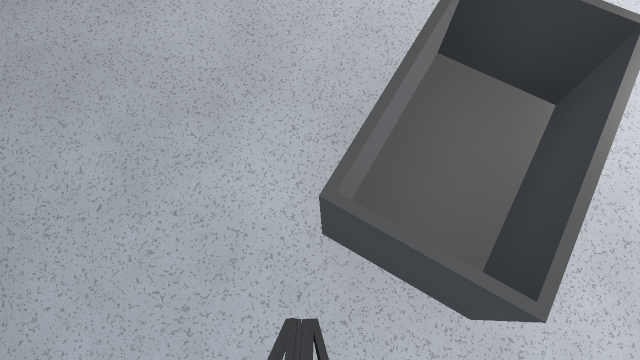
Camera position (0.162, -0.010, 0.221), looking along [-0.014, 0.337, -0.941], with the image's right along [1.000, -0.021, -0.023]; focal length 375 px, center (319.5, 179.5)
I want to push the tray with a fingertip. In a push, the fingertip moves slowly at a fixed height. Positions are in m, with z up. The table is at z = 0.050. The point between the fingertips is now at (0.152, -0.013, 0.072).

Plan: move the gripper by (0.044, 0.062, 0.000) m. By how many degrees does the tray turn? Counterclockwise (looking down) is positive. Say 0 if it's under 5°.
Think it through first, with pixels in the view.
The push goes from (302, 323) to (404, 166).
In the view, it goes mostly up.
The center of mass is at (465, 145).
The push's line passes left of the center of mass.
Pushing up, left of the center of mass, turns it clockwise.
Answer: -8

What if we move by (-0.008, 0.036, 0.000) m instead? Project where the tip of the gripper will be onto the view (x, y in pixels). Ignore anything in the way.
(280, 229)
